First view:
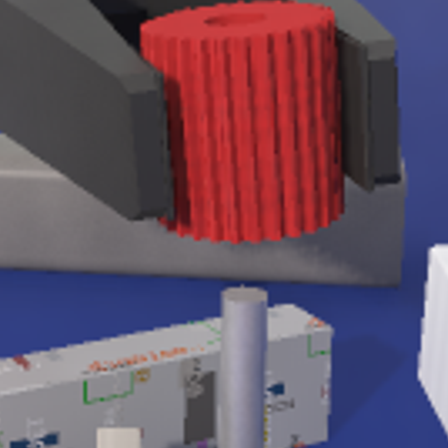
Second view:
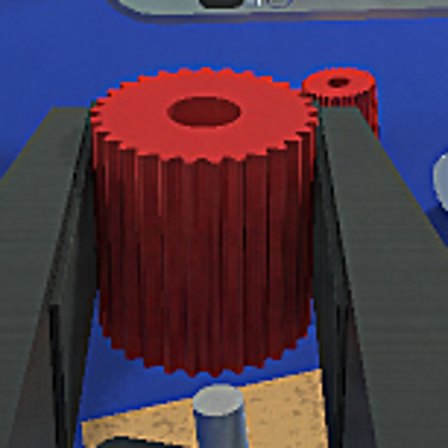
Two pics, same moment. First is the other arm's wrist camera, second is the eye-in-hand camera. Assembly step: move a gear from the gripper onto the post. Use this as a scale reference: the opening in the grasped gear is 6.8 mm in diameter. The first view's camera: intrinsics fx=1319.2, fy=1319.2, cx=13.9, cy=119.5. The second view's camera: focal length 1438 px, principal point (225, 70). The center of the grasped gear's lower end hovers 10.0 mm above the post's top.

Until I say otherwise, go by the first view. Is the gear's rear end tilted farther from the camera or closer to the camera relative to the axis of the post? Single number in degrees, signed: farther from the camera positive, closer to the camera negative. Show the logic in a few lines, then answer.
If it were straight, the gear would be seen about 72° from end-on
It's seen about 71° from end-on
Its rear end leans 72 - 71 = 1° closer to the camera, so its lower end points farther from the camera
Final answer: -1
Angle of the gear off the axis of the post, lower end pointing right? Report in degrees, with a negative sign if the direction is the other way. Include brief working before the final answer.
Lower end at (249, 210)
20 mm back along its center line: (237, 35)
If it were straight, that would be at (254, 33)
The difference has a component of 17.1 px left
At about 9.41 px/mm, that's 17.1 / 9.41 = 1.8 mm
Its rear end leans asin(1.8 / 20) = 5° that way, so its lower end points right
Final answer: +5
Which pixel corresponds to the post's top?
(245, 294)
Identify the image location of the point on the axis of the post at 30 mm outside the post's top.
(251, 33)
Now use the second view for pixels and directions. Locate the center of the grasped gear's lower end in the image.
(205, 314)
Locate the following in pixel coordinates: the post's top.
(217, 400)
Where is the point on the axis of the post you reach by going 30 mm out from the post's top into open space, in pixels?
(186, 129)
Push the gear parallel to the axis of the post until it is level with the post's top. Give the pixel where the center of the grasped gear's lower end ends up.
(215, 399)
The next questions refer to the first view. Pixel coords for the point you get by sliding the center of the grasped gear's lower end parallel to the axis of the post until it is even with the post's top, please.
(247, 295)
